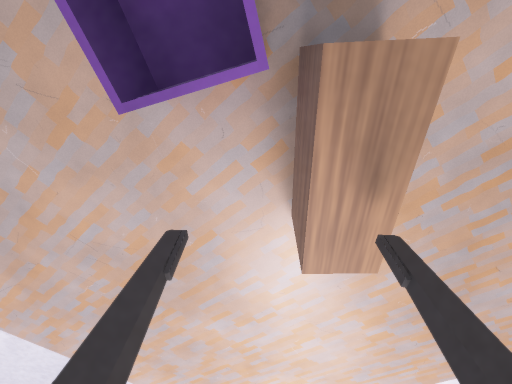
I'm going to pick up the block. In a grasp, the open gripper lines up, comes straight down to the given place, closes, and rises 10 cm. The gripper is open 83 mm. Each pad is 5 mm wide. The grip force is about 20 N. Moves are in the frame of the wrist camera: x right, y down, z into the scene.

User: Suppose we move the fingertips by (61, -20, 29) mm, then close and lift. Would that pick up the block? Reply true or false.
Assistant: false

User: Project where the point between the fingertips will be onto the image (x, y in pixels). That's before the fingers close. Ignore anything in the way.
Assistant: (381, 190)

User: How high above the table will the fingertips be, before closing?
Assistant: 33 mm

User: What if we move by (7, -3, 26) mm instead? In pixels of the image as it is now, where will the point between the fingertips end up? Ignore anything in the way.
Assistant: (288, 220)

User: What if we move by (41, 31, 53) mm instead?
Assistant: (333, 267)

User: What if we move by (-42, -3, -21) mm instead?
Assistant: (167, 238)

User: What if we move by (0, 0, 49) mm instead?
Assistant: (273, 221)

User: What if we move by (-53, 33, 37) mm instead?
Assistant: (186, 278)

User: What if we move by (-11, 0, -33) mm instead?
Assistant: (257, 256)

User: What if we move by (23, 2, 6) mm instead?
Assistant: (328, 238)

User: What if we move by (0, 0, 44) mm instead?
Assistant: (273, 222)
